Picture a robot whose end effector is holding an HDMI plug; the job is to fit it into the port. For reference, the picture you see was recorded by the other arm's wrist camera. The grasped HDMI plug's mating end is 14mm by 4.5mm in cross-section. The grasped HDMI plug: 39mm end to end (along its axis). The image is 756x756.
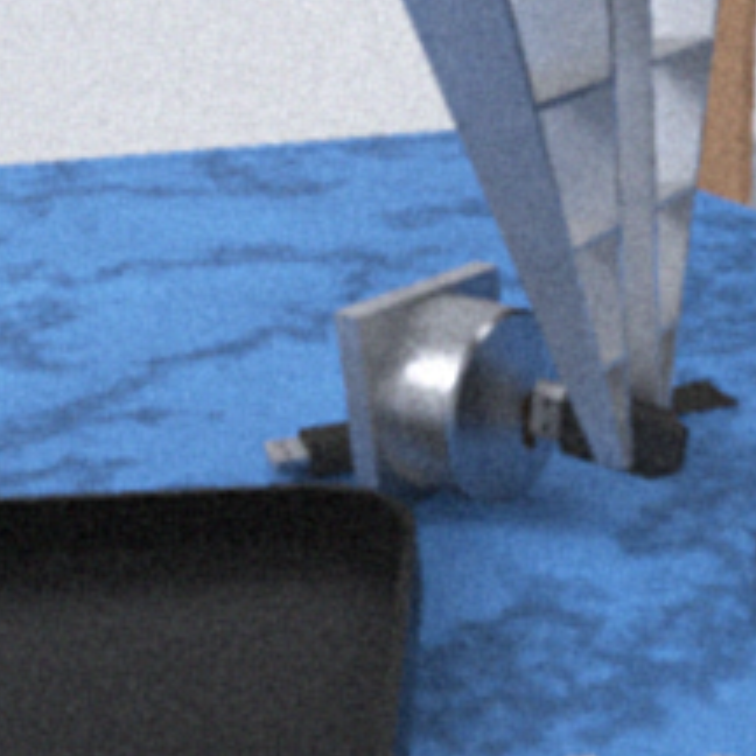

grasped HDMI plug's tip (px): (535, 407)
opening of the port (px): (528, 421)
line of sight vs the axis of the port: 56°
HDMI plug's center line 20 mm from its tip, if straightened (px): (605, 424)
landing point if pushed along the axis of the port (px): (528, 406)
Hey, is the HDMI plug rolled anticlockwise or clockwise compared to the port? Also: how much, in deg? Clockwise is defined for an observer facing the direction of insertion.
4° clockwise
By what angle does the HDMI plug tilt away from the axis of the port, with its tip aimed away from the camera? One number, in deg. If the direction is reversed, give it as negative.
-8
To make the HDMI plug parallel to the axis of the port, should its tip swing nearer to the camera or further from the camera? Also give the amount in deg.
8° further
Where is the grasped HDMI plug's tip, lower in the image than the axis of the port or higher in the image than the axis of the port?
higher
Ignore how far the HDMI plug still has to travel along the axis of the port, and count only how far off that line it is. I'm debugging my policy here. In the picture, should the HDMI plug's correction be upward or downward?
Downward
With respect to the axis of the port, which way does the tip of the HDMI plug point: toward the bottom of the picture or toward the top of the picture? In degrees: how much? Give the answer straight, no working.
3° up
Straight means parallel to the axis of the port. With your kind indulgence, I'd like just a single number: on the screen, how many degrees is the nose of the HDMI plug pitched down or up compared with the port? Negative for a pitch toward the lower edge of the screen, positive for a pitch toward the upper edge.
+3°
